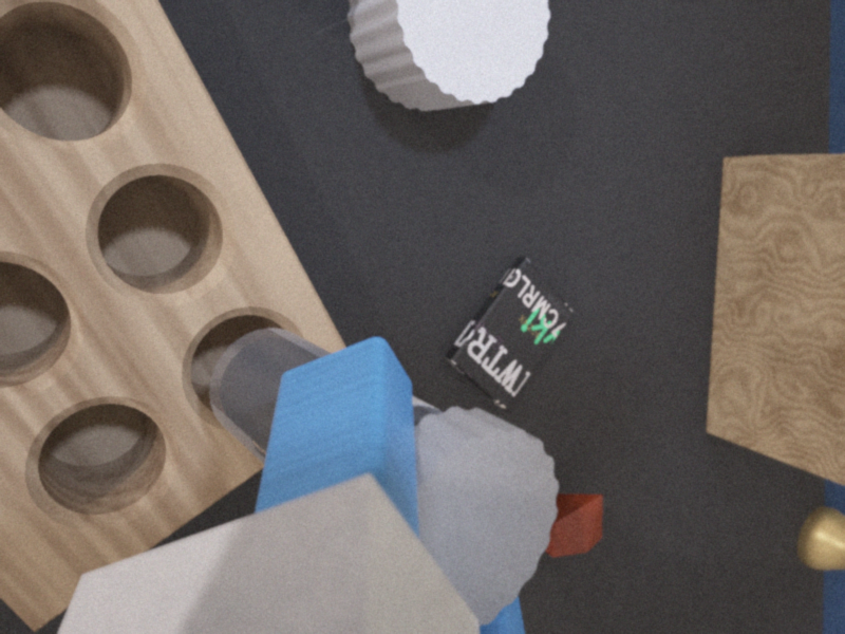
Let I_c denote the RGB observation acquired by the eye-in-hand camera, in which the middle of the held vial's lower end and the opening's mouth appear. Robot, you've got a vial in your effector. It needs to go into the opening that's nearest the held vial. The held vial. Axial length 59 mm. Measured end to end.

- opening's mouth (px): (249, 370)
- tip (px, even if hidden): (263, 382)
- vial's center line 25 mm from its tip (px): (332, 430)
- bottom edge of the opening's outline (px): (252, 421)
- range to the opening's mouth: 13.7 cm
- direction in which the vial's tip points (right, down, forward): [-0.60, -0.22, 0.77]
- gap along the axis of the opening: 11 mm
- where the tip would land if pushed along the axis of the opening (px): (246, 366)
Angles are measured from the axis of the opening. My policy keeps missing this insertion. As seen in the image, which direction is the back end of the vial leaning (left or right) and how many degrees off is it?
Right, 7 degrees
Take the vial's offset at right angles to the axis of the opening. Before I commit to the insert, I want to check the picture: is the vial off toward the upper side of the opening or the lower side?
It's off toward the upper side in the picture.
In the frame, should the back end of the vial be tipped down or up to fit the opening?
up
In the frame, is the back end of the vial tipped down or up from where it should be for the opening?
down
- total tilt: 8°
